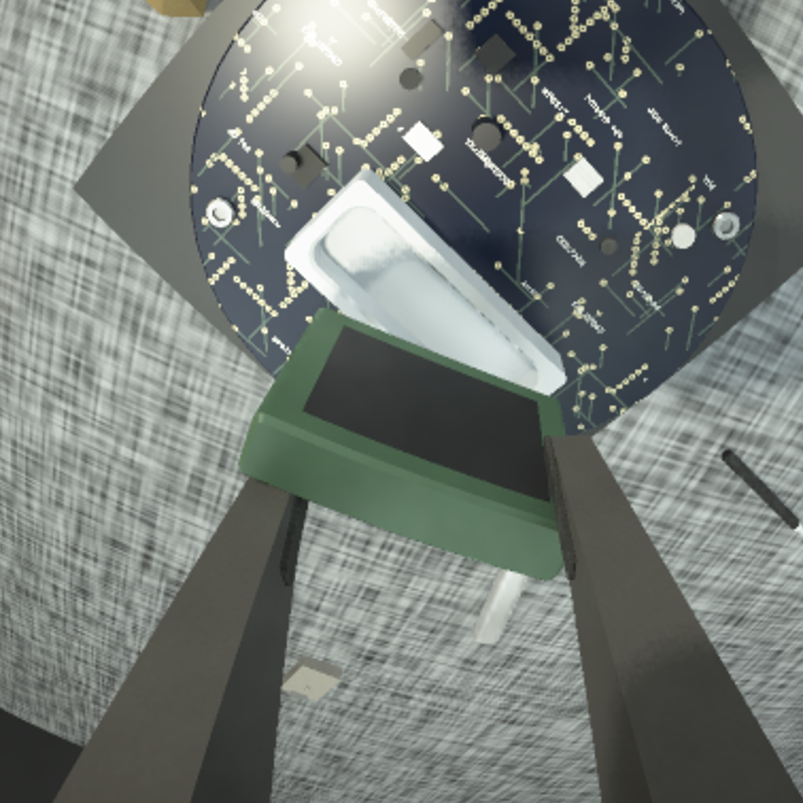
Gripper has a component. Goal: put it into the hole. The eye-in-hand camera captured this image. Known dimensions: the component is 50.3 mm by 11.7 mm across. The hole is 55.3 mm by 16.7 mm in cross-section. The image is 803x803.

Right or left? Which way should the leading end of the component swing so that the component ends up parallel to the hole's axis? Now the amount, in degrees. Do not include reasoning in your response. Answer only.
Left, 2.7°

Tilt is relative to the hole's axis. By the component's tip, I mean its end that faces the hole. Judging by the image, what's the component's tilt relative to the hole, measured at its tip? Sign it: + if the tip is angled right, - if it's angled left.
2.7°

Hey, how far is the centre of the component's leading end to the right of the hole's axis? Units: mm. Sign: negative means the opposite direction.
1.2

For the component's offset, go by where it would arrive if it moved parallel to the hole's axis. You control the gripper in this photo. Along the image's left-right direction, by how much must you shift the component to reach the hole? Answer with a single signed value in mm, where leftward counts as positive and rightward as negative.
+1.2 mm

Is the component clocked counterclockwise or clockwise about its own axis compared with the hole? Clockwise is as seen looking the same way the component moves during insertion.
Counterclockwise

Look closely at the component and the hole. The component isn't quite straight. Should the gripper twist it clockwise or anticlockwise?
clockwise

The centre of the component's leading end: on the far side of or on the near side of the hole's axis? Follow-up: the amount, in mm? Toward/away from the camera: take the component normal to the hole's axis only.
Far side, 6.1 mm

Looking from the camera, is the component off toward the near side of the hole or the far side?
Far side

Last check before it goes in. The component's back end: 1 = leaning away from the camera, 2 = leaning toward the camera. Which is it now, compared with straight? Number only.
2

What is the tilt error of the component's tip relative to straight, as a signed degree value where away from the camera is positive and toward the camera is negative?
+4.4°

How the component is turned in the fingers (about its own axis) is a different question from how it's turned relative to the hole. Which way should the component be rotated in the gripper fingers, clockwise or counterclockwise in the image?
Counterclockwise

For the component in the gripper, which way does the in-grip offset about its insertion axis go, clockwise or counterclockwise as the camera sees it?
clockwise
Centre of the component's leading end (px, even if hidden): [432, 378]
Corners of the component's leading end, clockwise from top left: [323, 308], [556, 401], [534, 439], [307, 351]
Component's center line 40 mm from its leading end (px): [411, 506]
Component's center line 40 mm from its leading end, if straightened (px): [423, 523]
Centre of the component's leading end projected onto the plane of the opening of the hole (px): [434, 347]
